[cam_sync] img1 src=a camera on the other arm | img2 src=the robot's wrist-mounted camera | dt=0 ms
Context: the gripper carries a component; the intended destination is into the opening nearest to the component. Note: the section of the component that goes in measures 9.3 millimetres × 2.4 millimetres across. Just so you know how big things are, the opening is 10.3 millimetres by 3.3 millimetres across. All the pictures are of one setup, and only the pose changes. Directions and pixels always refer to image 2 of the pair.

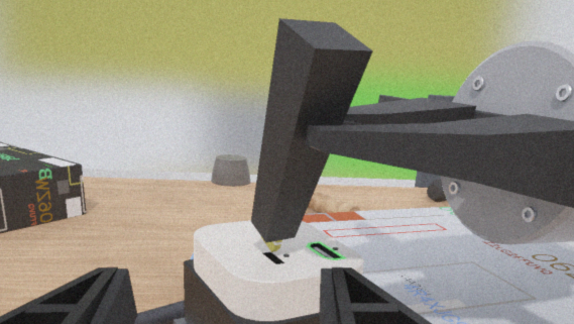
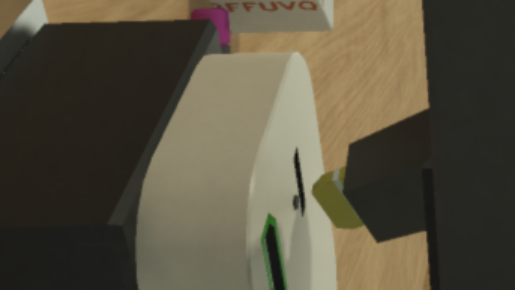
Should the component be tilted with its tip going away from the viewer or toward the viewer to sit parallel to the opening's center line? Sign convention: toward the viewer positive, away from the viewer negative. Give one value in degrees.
14
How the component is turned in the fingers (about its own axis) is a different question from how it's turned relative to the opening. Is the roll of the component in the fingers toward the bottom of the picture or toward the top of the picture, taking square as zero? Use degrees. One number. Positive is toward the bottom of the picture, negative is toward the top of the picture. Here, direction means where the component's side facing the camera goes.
7
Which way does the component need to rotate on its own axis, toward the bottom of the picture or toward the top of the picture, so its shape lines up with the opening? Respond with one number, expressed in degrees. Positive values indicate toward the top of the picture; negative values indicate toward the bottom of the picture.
5
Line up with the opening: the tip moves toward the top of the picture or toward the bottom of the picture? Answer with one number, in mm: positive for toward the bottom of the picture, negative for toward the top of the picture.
-3.5
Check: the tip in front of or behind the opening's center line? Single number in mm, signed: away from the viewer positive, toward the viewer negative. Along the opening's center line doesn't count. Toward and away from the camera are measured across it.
2.3

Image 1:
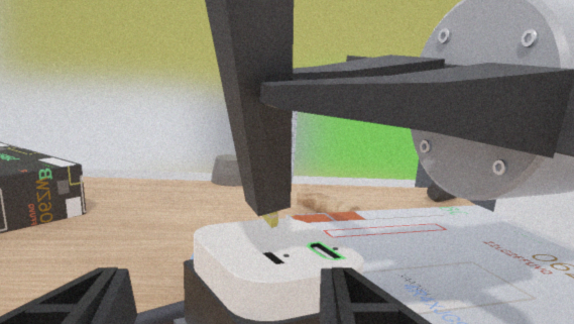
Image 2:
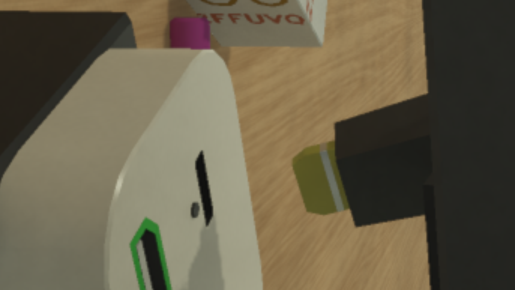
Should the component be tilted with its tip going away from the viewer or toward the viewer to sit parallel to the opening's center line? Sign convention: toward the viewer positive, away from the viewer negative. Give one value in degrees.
-5
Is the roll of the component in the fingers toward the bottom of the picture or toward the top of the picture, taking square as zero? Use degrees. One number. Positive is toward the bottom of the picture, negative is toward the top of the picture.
-4
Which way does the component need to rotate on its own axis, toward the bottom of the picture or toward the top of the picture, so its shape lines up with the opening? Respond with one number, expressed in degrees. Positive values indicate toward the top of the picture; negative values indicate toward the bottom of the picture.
-3
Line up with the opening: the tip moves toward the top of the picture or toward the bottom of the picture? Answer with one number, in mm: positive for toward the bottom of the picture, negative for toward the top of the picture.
0.5
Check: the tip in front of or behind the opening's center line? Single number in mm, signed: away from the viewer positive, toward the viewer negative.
1.6

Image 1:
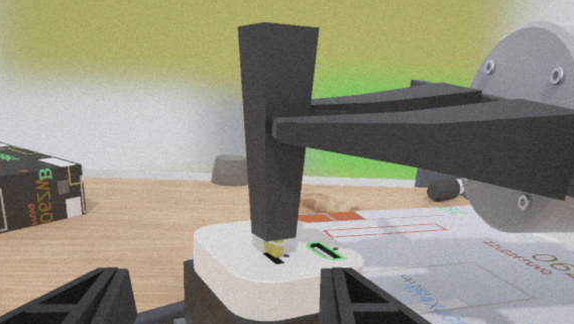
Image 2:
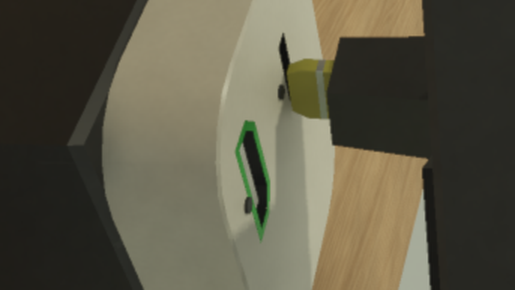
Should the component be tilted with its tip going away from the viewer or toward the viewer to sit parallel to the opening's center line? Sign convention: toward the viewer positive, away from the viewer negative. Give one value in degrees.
-2
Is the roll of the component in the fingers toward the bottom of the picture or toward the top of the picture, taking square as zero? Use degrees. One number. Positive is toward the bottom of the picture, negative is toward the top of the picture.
17
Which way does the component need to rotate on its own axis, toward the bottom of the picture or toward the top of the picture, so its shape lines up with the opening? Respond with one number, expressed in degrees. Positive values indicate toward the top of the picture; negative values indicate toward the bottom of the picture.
1
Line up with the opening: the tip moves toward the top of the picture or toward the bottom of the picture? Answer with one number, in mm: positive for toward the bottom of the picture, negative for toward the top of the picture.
-2.6
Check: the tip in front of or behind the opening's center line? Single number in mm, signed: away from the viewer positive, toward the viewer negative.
1.0

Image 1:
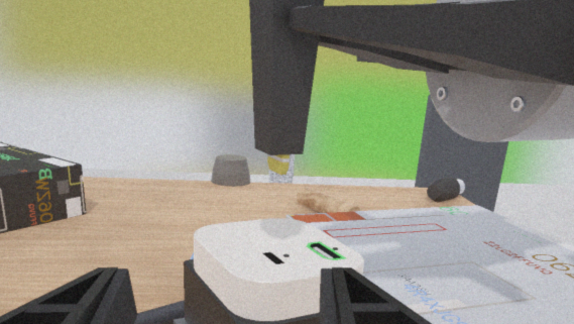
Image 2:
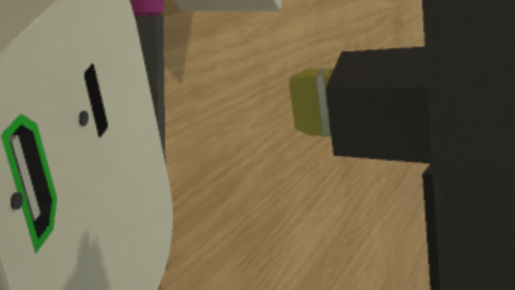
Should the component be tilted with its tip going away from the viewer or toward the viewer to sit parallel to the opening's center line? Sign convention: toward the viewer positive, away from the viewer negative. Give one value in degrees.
0
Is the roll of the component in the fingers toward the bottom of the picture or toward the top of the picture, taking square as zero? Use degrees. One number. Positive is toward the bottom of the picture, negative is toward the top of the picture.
0
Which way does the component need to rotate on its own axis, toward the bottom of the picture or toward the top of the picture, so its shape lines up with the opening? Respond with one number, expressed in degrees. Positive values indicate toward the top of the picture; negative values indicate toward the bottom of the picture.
0
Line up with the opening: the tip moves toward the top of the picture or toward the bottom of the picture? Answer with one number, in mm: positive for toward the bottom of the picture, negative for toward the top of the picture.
0.0
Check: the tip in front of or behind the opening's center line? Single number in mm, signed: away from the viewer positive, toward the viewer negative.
0.0
